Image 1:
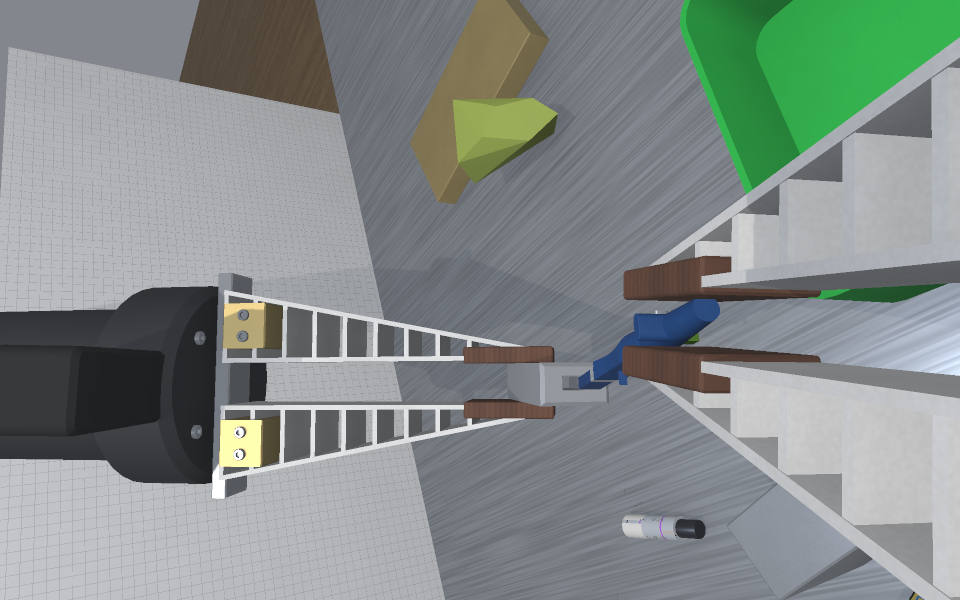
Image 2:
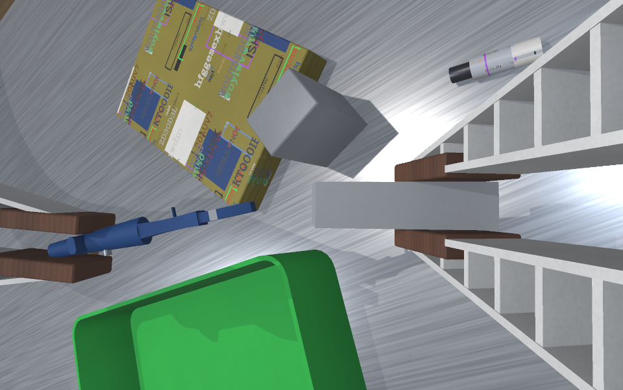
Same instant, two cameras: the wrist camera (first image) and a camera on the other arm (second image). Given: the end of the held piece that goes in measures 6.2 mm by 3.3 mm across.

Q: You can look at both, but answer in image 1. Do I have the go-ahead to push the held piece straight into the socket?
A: Not yet. Tilt the held piece's rear end 13 degrees toward the bottom of the picture, pivoting on its tip. Move the held piece 1.8 mm to the far side. Then push it straight in.
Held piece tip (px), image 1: (588, 383)
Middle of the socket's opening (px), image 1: (574, 383)
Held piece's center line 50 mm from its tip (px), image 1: (659, 338)
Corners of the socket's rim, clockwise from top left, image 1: (563, 376), (584, 376), (585, 389), (563, 390)
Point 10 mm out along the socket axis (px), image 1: (584, 384)
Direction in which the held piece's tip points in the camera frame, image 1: [-0.14, 0.32, 0.94]
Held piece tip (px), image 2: (253, 206)
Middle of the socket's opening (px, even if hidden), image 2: (315, 205)
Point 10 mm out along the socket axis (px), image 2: (284, 205)
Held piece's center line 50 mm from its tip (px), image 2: (110, 238)
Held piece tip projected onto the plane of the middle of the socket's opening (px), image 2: (314, 206)
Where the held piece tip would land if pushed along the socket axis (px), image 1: (568, 382)
